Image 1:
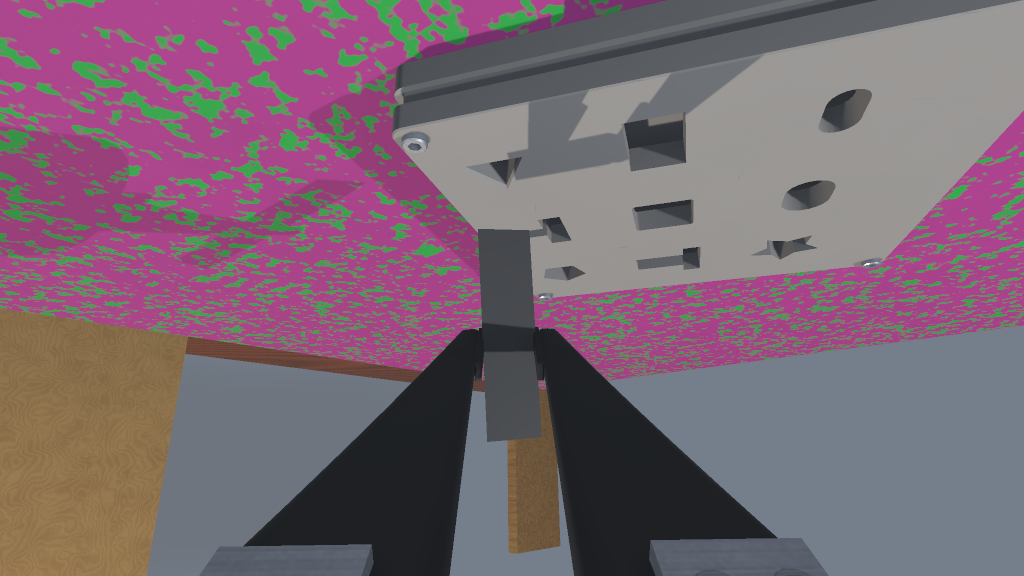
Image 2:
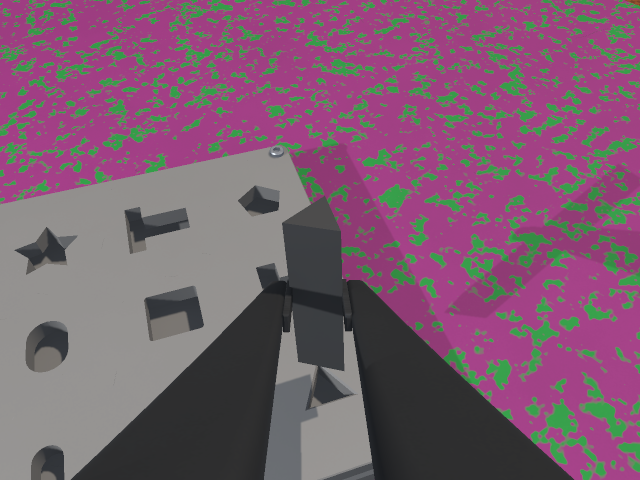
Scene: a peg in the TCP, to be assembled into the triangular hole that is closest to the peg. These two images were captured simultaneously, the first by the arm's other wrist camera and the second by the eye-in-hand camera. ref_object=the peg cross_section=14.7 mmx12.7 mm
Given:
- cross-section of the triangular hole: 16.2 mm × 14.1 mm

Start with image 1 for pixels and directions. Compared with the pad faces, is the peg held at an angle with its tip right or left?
Left
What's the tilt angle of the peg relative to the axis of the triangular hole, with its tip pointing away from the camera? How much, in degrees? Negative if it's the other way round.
-8.7
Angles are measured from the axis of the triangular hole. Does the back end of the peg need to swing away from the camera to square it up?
No
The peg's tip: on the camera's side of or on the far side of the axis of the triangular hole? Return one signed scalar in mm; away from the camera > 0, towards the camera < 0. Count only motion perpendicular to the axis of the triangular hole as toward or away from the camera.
2.2
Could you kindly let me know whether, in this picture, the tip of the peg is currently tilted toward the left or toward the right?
The tip is tilted toward the left.
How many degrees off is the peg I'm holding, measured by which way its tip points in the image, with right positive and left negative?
-2.4°
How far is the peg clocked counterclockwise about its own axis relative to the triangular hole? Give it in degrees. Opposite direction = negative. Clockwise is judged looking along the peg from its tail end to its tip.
-33.2
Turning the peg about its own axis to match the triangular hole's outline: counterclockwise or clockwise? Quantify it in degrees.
Counterclockwise, 33.2°
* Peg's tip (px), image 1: (499, 233)
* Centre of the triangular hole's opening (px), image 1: (496, 171)
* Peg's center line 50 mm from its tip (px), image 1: (509, 415)
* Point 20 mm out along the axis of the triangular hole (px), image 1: (496, 235)
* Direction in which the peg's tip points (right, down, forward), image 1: [-0.05, -0.98, 0.17]
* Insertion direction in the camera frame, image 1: [-0.01, -0.95, 0.31]
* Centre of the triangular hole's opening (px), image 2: (326, 387)
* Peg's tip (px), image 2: (324, 355)
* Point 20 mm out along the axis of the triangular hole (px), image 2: (327, 359)
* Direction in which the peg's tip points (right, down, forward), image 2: [0.04, 0.75, 0.66]
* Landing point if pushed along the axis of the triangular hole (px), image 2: (324, 381)
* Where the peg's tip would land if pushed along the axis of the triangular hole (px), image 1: (499, 175)
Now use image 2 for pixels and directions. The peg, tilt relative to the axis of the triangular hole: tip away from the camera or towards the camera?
Towards
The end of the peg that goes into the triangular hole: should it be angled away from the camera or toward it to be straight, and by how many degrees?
Away from the camera, 8.7°
